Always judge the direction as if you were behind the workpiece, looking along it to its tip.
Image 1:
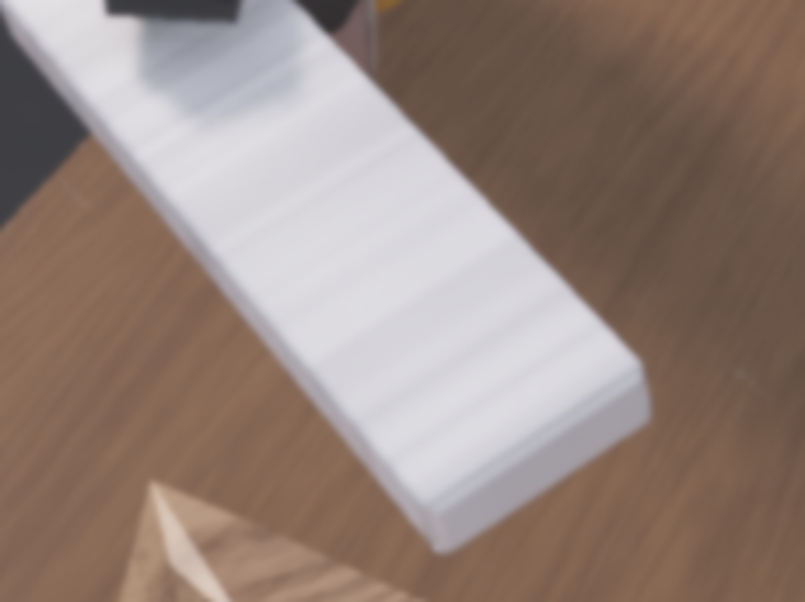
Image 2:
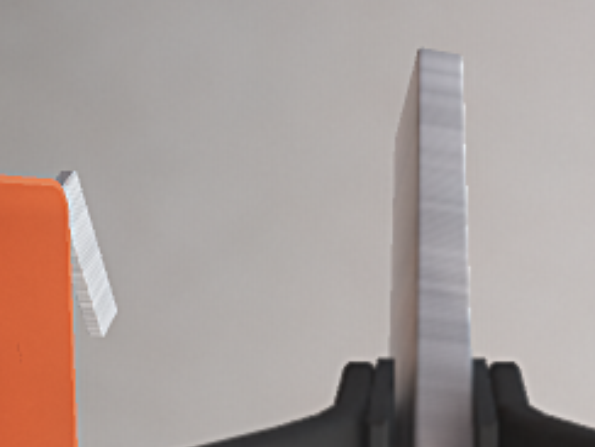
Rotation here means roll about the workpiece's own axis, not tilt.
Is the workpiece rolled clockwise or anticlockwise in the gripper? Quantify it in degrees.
12 degrees clockwise
